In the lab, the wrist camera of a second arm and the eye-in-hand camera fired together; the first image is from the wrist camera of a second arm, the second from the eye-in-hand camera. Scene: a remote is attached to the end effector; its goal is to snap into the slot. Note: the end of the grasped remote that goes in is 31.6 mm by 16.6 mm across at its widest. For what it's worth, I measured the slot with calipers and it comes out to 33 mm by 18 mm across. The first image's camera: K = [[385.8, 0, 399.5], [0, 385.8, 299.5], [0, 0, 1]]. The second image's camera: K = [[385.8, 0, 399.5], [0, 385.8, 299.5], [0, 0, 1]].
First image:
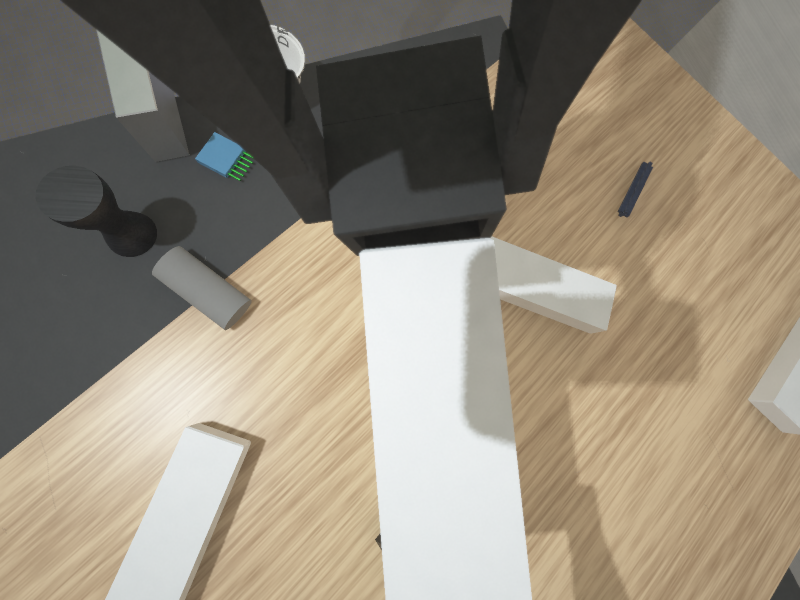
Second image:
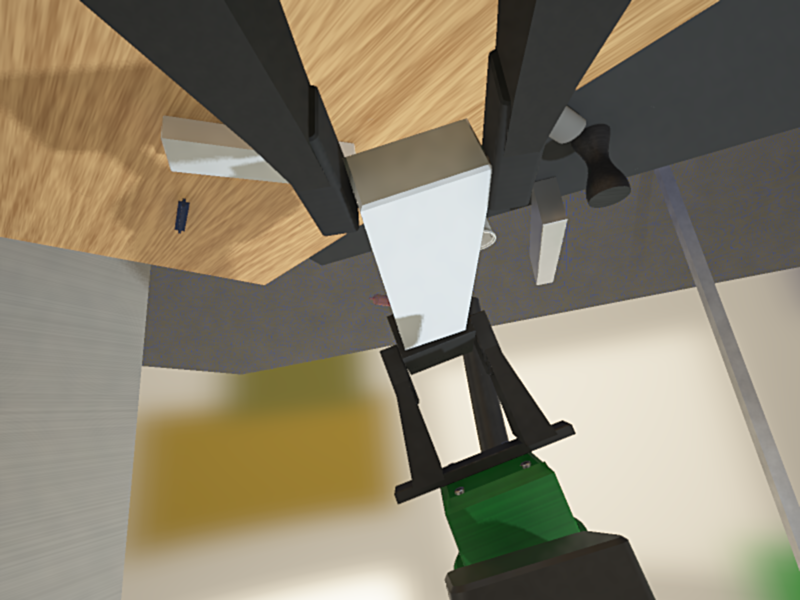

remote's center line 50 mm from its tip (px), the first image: (443, 450)
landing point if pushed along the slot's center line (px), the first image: (423, 234)
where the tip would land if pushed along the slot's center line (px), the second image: (430, 328)

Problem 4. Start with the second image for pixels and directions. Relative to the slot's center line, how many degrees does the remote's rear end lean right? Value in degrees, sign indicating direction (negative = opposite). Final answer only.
1.9

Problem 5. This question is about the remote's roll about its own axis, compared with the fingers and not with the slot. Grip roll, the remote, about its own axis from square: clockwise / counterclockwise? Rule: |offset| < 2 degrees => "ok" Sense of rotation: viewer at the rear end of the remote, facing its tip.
counterclockwise
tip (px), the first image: (425, 250)
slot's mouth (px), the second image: (430, 323)

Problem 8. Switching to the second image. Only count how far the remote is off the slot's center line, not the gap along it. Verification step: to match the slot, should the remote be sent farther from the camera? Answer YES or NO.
YES

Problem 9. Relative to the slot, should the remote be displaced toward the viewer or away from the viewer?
Away from the viewer
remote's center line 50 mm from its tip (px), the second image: (426, 284)
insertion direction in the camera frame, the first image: [-0.12, -0.99, 0.09]
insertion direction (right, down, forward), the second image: [0.13, 0.37, 0.92]
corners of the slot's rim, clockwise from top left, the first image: (352, 237), (488, 218), (480, 236), (366, 252)
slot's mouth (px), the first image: (421, 237)

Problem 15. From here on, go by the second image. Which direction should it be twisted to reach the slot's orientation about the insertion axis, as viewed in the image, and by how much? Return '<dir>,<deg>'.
counterclockwise,2.2

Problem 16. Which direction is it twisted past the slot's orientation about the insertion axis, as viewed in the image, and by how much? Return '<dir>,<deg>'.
clockwise,2.2
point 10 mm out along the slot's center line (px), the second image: (428, 317)
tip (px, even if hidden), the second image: (429, 325)
